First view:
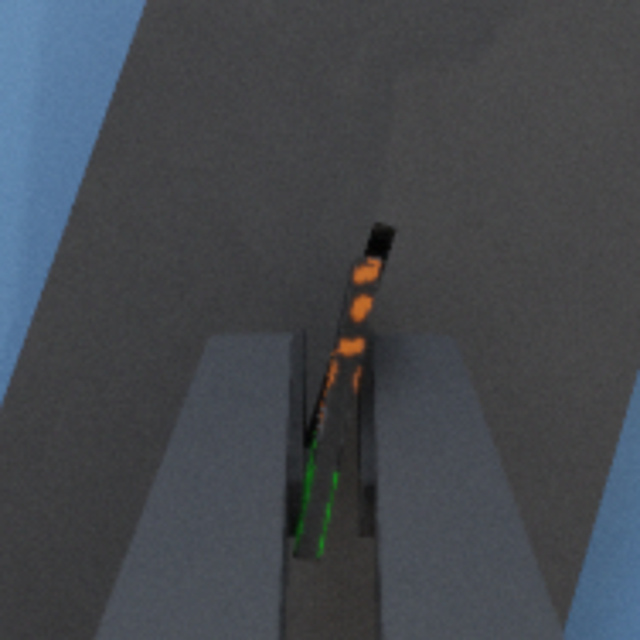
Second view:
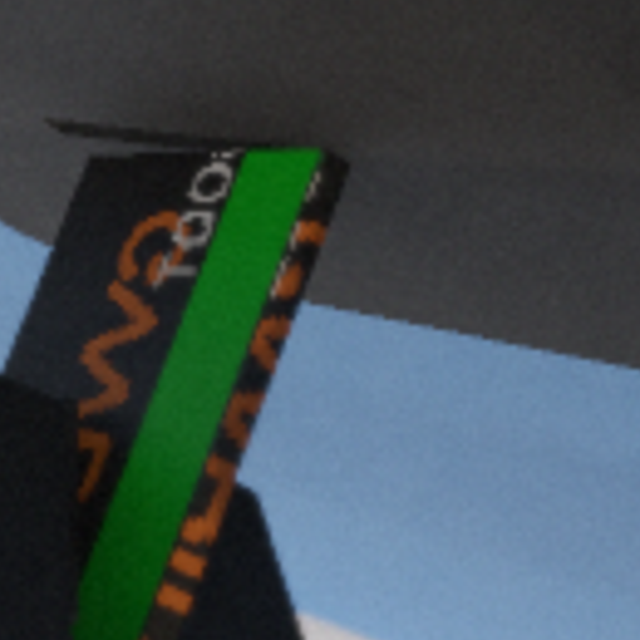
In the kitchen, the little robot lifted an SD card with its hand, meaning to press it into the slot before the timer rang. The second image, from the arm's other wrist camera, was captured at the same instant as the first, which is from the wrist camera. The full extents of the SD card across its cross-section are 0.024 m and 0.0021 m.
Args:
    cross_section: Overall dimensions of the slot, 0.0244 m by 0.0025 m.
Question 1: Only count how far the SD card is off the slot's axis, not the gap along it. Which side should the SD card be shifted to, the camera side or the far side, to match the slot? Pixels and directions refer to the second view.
The far side, 4 mm.
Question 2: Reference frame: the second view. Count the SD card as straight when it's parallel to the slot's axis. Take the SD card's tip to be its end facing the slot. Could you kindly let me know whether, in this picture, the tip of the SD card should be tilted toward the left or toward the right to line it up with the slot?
The tip should be tilted toward the right.
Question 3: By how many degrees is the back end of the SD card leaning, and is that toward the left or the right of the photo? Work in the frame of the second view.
1.9°, toward the right.
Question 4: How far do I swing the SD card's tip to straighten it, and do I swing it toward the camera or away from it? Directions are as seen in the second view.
2.5°, toward the camera
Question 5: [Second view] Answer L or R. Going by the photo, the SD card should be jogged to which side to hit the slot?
L
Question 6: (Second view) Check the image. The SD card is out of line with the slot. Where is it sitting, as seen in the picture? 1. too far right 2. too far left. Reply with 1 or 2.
1
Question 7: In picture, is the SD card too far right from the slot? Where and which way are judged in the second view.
Yes
